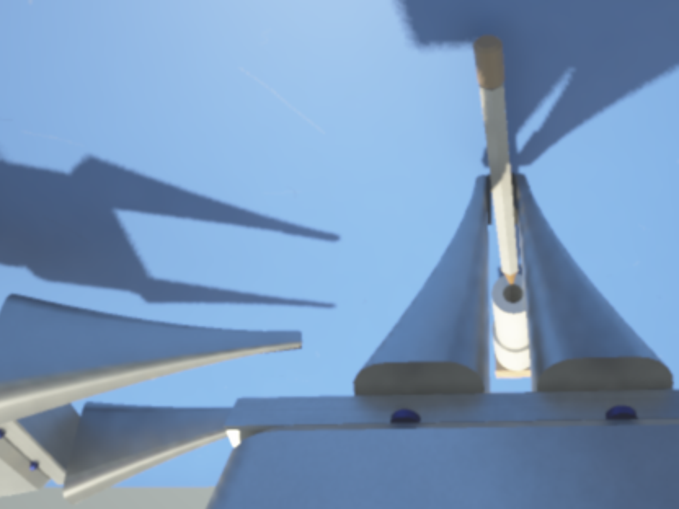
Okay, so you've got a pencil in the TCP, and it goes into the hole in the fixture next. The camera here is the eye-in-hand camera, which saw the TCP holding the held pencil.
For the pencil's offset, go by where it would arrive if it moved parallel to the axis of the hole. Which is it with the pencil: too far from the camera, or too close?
Too far from the camera, 2 mm.
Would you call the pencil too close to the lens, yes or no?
No
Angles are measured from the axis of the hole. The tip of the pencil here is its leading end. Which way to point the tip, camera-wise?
Away from the camera.
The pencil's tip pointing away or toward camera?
toward
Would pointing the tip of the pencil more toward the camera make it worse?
Yes
